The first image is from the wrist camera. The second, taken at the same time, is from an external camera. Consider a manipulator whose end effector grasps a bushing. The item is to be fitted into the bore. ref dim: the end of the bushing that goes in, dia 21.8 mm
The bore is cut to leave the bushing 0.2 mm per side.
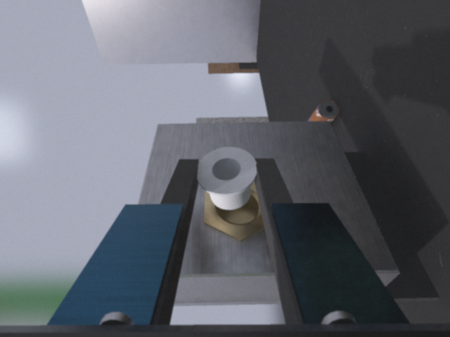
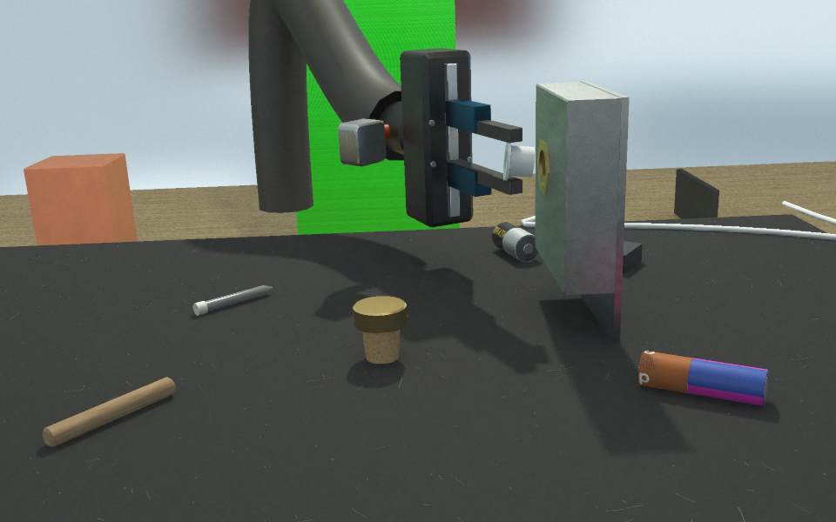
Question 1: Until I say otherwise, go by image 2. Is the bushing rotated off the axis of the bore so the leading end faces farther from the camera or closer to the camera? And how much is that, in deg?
Closer, 2 degrees

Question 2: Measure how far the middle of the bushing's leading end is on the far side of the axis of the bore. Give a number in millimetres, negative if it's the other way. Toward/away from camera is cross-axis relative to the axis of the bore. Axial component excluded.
-3.5

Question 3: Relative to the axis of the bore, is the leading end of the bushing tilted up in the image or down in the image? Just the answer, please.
Down

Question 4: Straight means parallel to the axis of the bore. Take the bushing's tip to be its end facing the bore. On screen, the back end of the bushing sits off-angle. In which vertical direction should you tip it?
Down
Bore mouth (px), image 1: (238, 204)
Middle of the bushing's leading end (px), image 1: (230, 192)
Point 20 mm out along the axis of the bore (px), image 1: (240, 180)
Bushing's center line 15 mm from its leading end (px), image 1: (227, 174)
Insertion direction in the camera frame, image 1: [0.01, 0.69, 0.72]
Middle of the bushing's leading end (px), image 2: (532, 162)
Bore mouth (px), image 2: (542, 167)
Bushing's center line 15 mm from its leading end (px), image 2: (511, 160)
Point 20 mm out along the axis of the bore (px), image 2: (514, 168)
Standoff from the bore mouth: 7.5 mm
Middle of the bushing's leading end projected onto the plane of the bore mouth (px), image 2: (542, 161)
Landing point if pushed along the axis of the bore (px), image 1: (230, 200)

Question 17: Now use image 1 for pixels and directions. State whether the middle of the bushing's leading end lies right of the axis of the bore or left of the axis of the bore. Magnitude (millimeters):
Left, 4.7 mm

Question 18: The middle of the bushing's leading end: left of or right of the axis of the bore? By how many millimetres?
Left, 4.7 mm

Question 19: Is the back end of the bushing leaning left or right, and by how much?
Left, 6°
